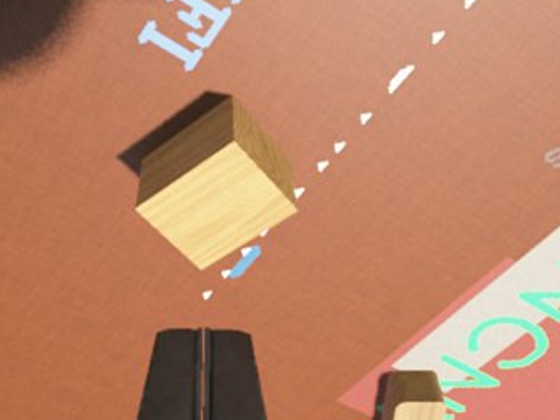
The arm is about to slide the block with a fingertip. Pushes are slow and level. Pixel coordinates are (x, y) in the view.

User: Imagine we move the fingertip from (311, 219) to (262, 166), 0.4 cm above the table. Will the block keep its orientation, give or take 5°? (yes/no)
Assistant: no
